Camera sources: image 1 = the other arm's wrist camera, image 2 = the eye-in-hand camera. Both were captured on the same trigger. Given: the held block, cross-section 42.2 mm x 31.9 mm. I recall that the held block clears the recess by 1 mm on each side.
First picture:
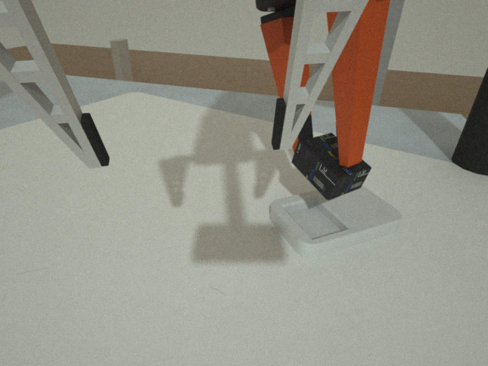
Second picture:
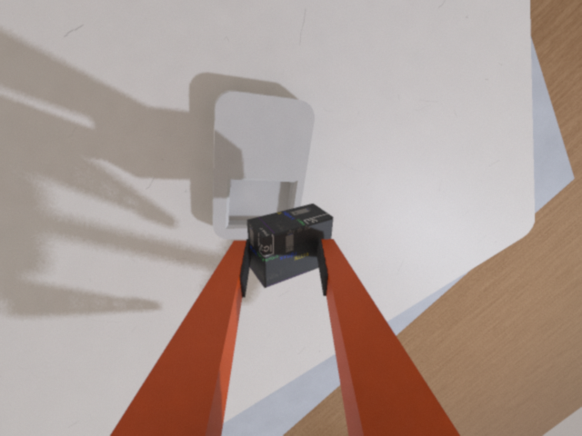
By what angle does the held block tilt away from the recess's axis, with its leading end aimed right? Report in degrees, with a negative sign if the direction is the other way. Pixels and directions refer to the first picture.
-10
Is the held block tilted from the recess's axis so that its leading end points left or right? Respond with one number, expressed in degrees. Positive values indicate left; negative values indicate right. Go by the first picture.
10
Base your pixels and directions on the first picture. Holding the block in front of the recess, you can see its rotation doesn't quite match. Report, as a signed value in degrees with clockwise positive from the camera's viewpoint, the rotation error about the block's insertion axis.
-8 degrees
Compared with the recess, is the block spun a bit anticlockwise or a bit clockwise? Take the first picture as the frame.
anticlockwise
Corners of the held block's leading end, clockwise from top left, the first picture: [292, 163], [322, 154], [358, 188], [327, 200]
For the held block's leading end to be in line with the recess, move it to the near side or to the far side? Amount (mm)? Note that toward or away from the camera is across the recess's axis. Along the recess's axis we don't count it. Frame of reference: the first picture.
4.4 mm to the far side
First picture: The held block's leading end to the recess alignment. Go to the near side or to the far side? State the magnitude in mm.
4.4 mm to the far side
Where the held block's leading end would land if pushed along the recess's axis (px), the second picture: [267, 206]
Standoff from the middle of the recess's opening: 40.2 mm
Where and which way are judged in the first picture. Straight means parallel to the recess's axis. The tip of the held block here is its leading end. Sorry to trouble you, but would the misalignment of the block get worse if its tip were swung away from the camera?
Yes
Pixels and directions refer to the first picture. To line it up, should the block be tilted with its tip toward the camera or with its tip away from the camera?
Tilt it 11° with its tip toward the camera.
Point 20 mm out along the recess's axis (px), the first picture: [318, 195]
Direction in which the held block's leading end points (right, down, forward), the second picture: [-0.50, -0.42, 0.76]
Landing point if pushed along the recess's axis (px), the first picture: [316, 219]
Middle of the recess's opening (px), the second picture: [261, 204]
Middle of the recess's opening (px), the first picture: [314, 215]
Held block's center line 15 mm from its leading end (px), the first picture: [331, 160]
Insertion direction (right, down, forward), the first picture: [-0.03, 0.86, 0.51]
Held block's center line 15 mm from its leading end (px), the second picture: [294, 247]
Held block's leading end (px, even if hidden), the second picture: [281, 234]
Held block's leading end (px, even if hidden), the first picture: [324, 175]
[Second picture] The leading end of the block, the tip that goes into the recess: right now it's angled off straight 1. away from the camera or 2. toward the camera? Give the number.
2
